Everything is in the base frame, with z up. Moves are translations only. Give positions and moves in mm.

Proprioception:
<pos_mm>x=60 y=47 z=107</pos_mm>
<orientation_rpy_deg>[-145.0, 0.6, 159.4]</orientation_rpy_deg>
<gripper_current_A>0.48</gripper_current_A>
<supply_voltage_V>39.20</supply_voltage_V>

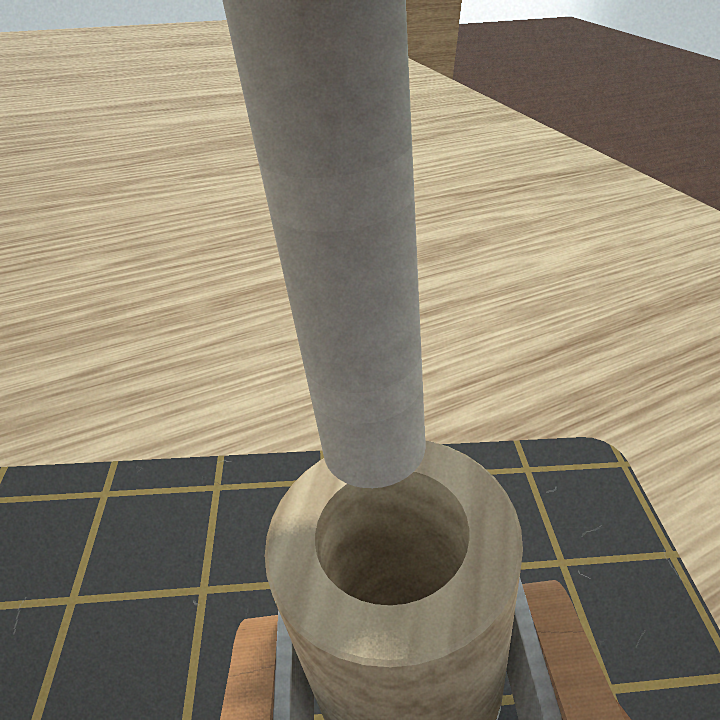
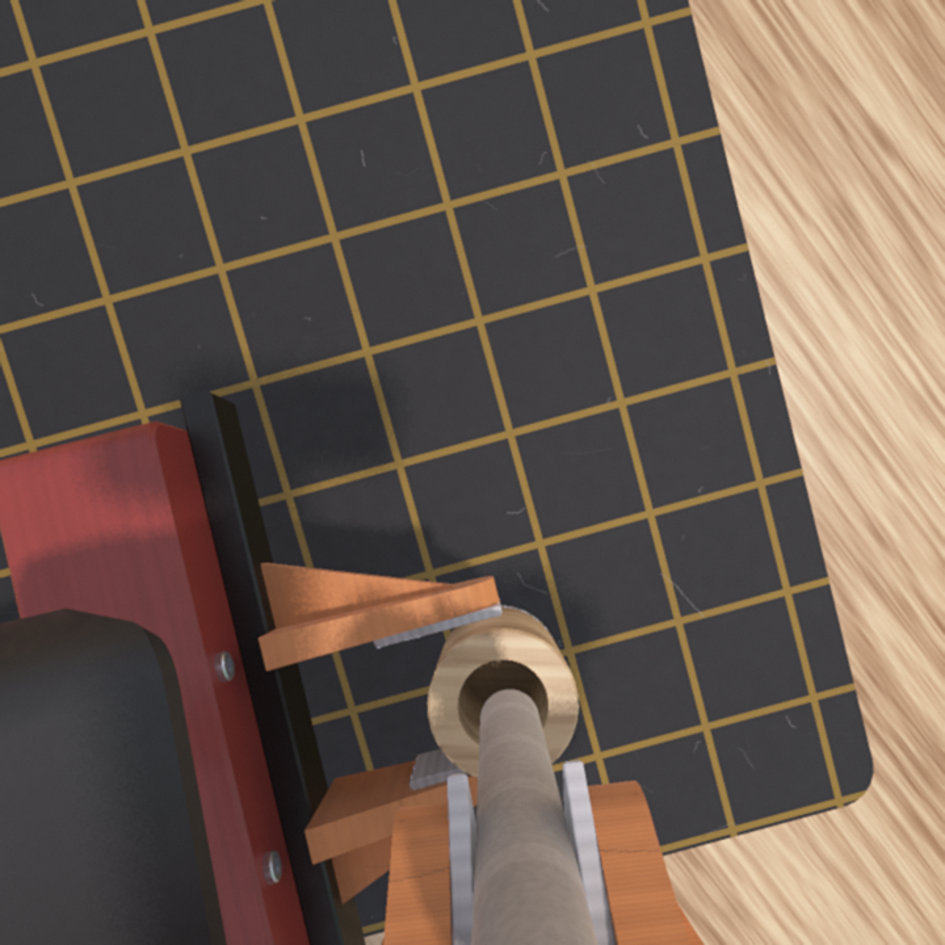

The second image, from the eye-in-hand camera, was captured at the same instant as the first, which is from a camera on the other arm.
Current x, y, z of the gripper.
x=60 y=47 z=107
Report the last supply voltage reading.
39.20 V
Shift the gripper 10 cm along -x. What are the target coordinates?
x=-40 y=47 z=107
